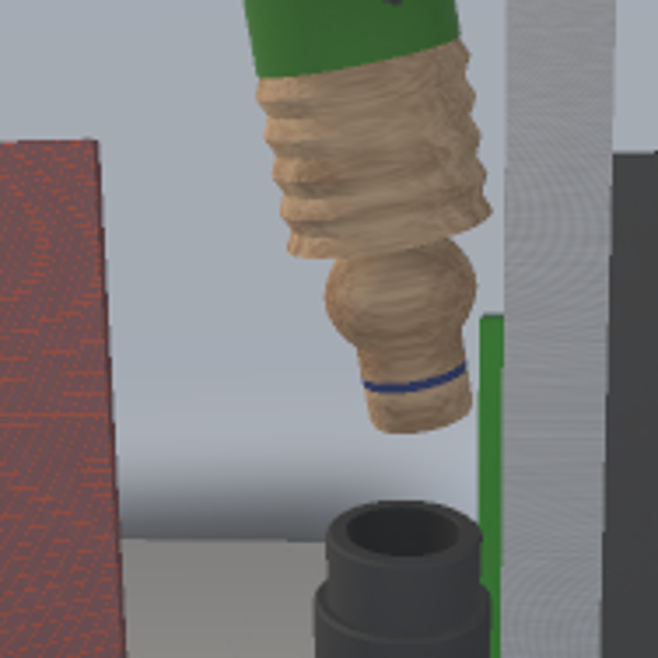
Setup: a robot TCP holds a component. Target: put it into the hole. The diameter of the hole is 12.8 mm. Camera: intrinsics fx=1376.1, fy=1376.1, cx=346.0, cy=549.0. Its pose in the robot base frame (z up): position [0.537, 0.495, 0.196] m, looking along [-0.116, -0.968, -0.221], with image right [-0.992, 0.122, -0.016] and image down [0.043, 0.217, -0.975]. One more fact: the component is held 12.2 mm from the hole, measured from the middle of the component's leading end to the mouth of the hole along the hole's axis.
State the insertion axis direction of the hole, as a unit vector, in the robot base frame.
[-0.01, -0.24, -0.97]
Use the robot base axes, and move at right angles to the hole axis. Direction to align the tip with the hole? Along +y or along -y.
+y
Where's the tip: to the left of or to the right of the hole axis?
right
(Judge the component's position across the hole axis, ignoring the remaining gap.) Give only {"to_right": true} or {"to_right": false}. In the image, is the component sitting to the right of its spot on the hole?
{"to_right": true}
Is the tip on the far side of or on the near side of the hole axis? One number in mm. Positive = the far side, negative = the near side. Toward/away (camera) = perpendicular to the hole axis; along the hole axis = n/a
4.5
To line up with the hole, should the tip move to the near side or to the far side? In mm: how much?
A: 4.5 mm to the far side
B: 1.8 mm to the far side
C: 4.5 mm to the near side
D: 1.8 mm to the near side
C
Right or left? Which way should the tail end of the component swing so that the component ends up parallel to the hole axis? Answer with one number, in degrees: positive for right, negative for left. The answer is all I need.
10.9
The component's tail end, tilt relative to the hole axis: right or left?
left
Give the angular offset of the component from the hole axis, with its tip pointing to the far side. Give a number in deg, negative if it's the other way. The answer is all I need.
-0.9
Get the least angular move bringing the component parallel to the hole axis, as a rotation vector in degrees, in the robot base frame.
[-3, -10, 3]
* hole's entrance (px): x=404, y=530
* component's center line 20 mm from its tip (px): x=390, y=239
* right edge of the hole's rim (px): x=461, y=531
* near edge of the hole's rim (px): x=403, y=555
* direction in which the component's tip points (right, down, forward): [0.19, 0.89, 0.41]
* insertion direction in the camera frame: [0.00, 0.90, 0.44]
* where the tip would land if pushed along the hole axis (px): x=419, y=514
